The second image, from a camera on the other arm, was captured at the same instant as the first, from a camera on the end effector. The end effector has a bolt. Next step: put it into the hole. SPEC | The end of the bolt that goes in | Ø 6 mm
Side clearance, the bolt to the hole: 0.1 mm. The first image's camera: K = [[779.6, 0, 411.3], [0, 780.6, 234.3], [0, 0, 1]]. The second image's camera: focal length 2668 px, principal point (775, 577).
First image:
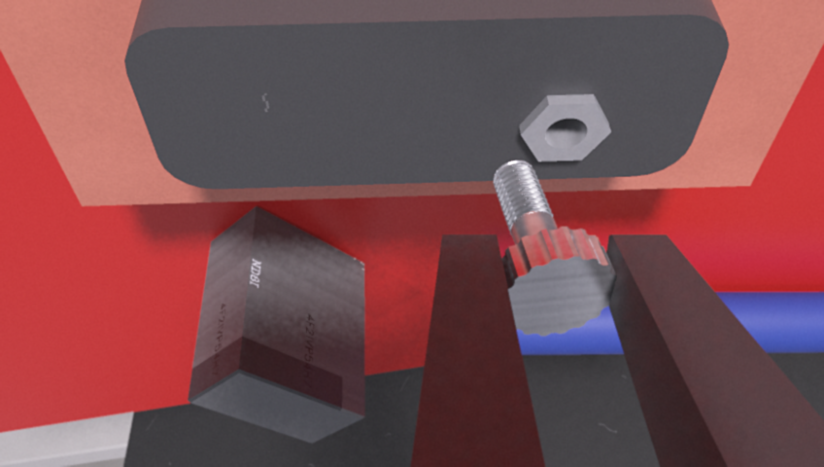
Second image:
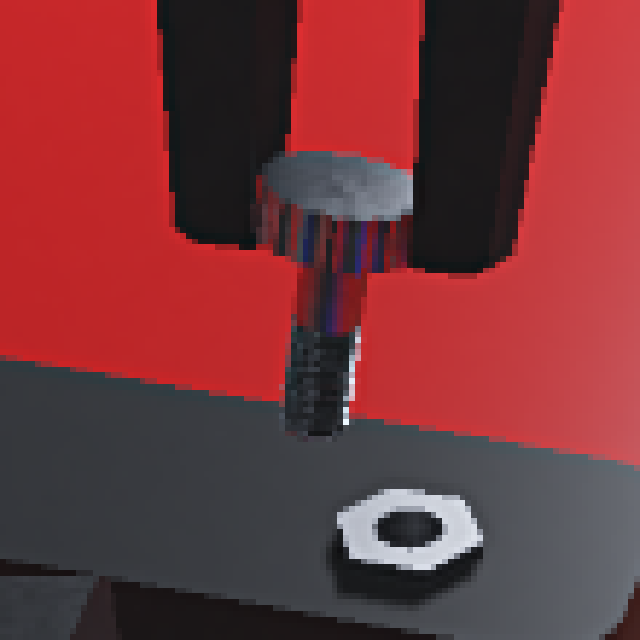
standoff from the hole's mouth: 8.6 mm
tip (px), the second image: (312, 426)
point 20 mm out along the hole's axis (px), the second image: (407, 331)
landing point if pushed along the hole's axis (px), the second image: (314, 507)
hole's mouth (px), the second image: (409, 528)
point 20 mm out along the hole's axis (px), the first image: (590, 241)
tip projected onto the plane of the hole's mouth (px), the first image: (506, 132)

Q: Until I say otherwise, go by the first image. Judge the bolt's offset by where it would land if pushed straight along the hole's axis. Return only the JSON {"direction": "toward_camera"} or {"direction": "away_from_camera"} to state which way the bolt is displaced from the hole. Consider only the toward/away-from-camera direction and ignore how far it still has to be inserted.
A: {"direction": "toward_camera"}
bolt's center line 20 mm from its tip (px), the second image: (341, 214)
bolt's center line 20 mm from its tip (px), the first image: (553, 281)
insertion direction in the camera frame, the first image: [-0.04, -0.79, 0.61]

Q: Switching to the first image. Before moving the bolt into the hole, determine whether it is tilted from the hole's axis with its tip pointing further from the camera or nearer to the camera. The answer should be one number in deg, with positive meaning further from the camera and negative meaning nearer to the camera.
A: 5

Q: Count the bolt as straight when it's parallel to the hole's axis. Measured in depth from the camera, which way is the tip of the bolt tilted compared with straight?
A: Away from the camera
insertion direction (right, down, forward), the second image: [-0.07, 0.82, 0.57]
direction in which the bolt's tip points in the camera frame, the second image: [-0.20, 0.85, 0.48]

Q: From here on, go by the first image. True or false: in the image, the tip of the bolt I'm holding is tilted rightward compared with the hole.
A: False

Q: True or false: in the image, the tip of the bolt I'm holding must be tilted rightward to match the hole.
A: True
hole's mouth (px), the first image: (566, 133)
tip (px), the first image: (513, 175)
